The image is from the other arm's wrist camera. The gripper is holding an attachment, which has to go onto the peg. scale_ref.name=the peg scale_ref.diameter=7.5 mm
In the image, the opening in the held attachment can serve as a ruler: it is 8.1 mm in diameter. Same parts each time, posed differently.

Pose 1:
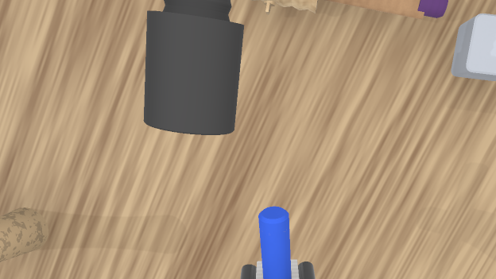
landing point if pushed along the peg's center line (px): [205, 230]

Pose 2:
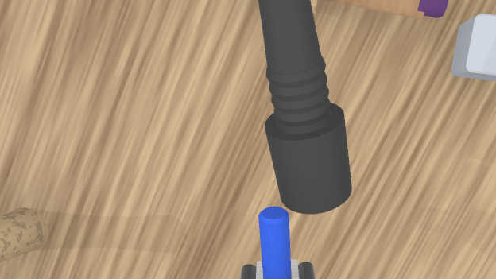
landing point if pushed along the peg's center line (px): [315, 200]

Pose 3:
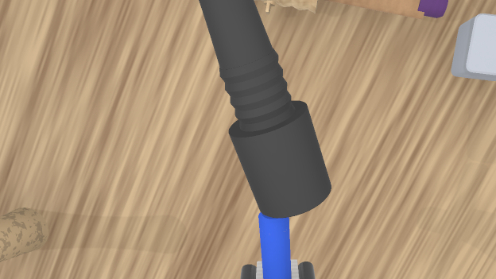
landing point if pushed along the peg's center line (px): [295, 213]

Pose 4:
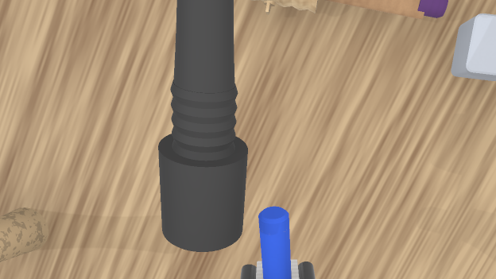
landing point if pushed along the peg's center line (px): [203, 234]

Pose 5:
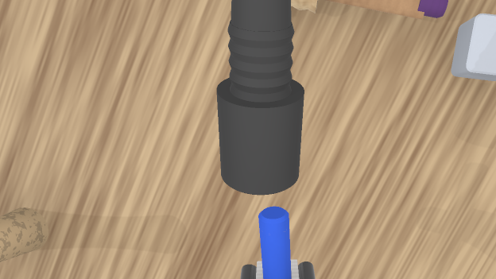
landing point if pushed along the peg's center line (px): [263, 212]
